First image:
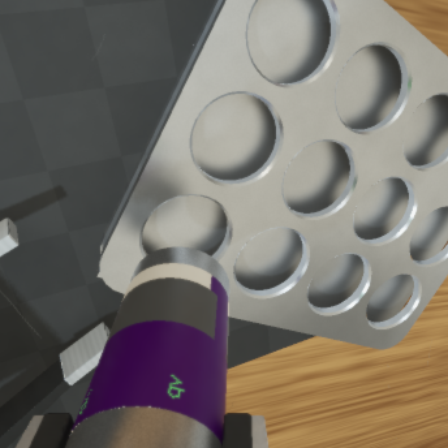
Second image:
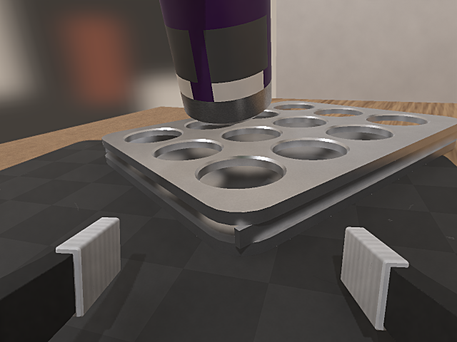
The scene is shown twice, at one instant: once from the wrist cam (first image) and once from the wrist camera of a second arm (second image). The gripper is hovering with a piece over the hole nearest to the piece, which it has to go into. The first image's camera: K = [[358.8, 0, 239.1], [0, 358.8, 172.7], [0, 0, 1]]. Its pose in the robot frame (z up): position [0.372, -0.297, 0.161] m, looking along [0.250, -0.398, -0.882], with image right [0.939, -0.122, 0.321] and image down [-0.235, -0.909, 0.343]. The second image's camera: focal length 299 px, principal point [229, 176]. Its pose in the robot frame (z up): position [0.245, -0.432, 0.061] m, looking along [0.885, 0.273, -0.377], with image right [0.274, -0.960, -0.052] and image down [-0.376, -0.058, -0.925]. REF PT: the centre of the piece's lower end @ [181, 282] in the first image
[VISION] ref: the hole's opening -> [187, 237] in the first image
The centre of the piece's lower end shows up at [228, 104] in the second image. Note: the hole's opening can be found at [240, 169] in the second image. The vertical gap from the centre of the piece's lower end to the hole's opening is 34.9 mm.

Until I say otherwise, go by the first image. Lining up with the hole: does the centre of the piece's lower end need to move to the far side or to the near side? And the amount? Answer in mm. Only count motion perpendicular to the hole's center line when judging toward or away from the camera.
far side, 2.8 mm

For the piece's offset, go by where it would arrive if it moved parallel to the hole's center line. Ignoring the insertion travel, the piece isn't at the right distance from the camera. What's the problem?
It's too close to the camera.
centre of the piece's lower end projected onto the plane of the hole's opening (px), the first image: [169, 239]
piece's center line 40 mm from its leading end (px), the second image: [215, 3]
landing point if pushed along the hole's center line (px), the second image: [231, 176]
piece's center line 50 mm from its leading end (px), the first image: [155, 408]

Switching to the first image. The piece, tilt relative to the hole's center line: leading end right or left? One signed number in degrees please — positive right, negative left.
19

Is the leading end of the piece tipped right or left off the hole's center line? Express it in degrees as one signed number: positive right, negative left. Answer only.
19
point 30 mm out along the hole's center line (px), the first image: [201, 272]
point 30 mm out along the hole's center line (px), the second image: [237, 111]

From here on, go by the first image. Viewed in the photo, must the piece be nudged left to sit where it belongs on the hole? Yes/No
No

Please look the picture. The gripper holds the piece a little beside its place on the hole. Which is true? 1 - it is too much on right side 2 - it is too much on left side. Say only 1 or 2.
2
